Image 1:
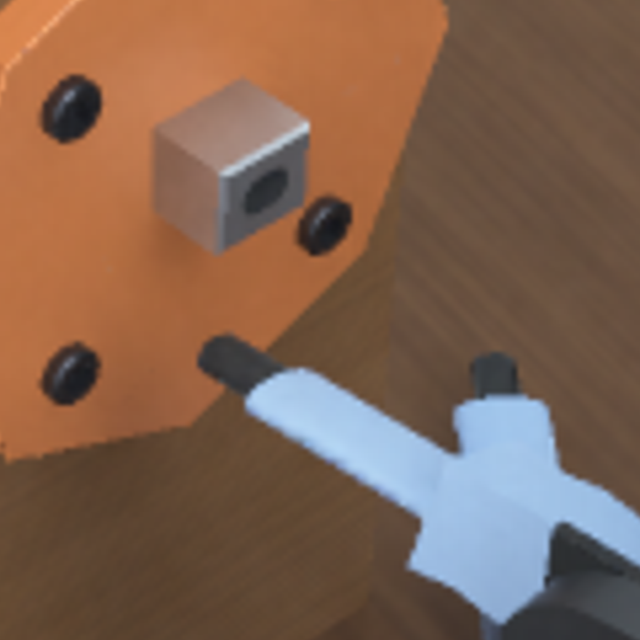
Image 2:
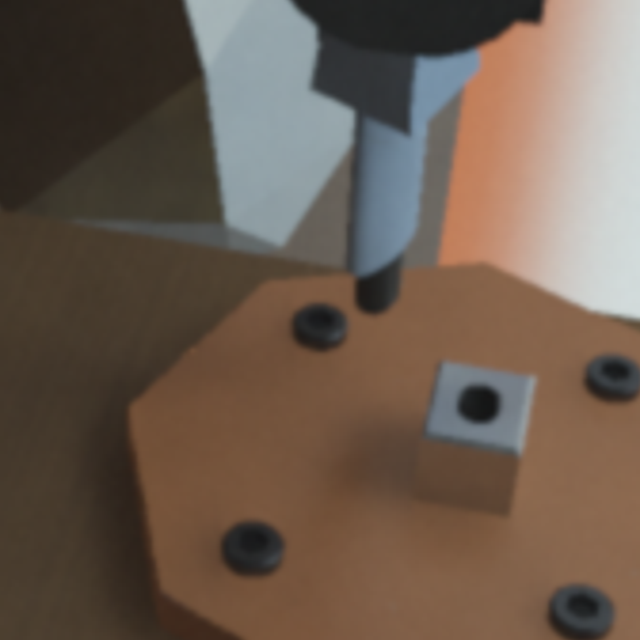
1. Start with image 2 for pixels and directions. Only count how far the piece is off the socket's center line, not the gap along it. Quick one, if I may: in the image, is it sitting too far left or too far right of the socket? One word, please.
left

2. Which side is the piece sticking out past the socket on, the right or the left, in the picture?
left

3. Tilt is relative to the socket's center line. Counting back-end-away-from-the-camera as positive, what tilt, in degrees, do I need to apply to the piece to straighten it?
6 degrees

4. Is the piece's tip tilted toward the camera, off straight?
No.

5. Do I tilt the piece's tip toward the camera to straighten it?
Yes.

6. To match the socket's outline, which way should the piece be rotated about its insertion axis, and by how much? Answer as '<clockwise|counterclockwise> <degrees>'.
counterclockwise 24

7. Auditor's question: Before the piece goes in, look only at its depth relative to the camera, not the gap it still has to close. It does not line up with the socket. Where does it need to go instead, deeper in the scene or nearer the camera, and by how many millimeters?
Nearer the camera, 8 mm
